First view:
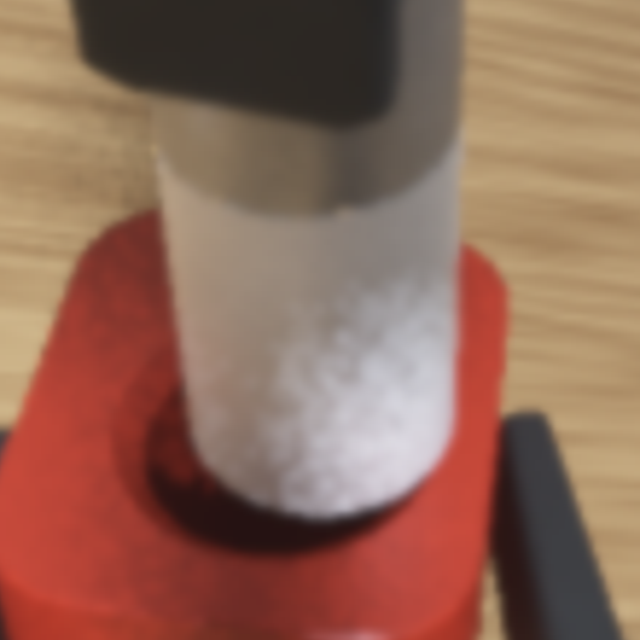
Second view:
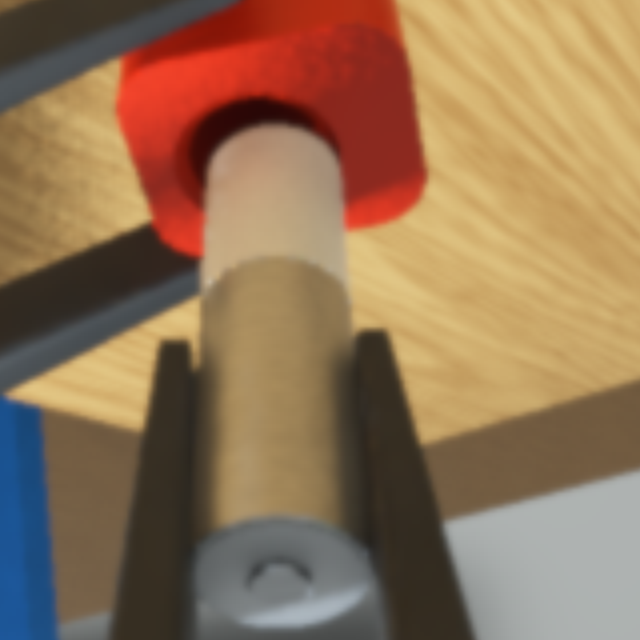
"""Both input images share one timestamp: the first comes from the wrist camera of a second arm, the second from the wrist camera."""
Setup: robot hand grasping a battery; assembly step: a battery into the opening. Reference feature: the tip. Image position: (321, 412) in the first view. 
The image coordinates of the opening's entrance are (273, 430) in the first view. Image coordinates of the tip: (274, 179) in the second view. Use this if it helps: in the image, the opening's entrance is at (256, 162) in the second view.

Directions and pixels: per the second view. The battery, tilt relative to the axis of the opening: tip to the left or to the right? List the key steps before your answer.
Tip at (274, 179)
50 mm back along its center line: (277, 458)
If it were straight, that would be at (290, 461)
The difference has a component of 12.9 px to the left
At about 9.37 px/mm, that's 12.9 / 9.37 = 1.4 mm
Its back end leans asin(1.4 / 50) = 2° that way, so its tip points to the right
Answer: Right
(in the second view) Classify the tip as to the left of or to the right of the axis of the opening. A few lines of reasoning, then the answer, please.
Tip at (274, 179), opening at (256, 162)
Gap along the axis ≈ 0.4 mm
Pushed straight in, it lands at (274, 177)
Its miss has a component of 16.5 px to the right
Scale that way ≈ 7.29 px/mm
Offset = 16.5 / 7.29 = 2.3 mm
Answer: Right
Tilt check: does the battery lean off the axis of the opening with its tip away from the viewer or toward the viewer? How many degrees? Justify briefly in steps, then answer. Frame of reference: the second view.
Tip at (274, 179)
50 mm back along its center line: (277, 458)
If it were straight, that would be at (290, 461)
The difference has a component of 3.9 px toward the viewer
At about 6.07 px/mm, that's 3.9 / 6.07 = 0.6 mm
Its back end leans asin(0.6 / 50) = 1° that way, so its tip points away from the viewer
Answer: 1° away
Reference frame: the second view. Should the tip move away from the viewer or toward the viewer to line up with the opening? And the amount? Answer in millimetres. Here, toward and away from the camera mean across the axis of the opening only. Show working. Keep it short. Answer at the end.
The second view: tip at (274, 179), opening at (256, 162)
The first view: tip at (321, 412), opening at (273, 430)
Let g be the gap along the axis, d the offset away from the second view's camera, and s the offset to the right in the second view
s ≈ 2.3 mm
In the second view it looks 2.4 mm out along the axis: 0.59 g + 0.81 d - 0.01 s = 2.4
In the first view it looks 1.1 mm out along the axis: 0.66 g - 0.28 d + 0.7 s = 1.1
Solving: g = 0.4 mm, d = 2.7 mm
Answer: 2.7 mm toward
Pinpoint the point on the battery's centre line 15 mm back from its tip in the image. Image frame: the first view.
(313, 260)
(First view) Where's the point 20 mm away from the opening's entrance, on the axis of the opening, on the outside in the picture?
(263, 216)
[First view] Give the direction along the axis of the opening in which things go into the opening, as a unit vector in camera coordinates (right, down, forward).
[0.05, 0.72, 0.70]
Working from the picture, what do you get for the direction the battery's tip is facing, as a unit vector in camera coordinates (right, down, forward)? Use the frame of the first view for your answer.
[0.07, 0.70, 0.71]
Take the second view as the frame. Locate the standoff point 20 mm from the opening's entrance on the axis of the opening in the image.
(260, 258)
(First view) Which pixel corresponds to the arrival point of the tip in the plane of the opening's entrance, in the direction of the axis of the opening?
(321, 416)
